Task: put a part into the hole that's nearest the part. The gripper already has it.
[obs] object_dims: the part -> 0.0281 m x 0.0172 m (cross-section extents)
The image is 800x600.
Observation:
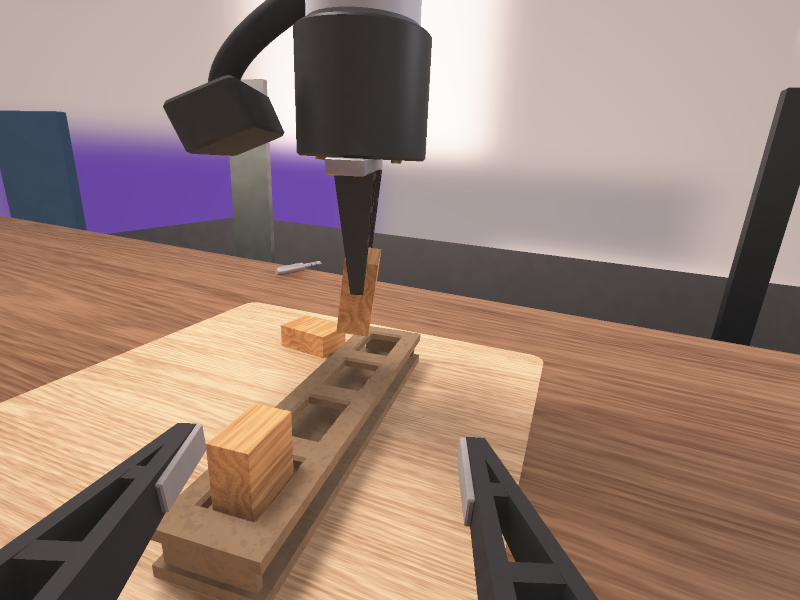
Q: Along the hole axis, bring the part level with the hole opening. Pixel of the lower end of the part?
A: (354, 373)
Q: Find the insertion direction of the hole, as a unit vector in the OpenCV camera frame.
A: [-0.05, 0.95, 0.30]
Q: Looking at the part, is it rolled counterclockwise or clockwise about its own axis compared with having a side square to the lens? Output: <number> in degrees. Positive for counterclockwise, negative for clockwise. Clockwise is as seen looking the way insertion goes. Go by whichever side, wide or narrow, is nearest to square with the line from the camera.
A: -3
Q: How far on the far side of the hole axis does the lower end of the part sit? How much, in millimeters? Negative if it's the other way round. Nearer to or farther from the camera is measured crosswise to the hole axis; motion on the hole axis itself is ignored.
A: -0.9
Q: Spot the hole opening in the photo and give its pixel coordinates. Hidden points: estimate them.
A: (351, 372)
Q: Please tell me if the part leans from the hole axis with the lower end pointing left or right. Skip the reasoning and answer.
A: Left
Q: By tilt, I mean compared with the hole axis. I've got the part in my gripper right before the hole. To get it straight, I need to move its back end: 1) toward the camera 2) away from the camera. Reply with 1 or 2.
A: 2
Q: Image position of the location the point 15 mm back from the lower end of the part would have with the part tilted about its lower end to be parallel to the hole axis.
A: (355, 298)
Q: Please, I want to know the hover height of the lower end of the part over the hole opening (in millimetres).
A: 32.1 mm
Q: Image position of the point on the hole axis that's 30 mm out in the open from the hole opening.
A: (351, 325)
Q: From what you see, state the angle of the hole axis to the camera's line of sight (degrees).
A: 62 degrees
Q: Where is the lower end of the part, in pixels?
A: (355, 323)
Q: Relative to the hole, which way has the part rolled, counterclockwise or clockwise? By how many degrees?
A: Counterclockwise, 17 degrees
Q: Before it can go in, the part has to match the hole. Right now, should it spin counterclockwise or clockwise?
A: clockwise
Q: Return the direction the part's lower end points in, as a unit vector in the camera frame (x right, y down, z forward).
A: [-0.16, 0.91, 0.38]
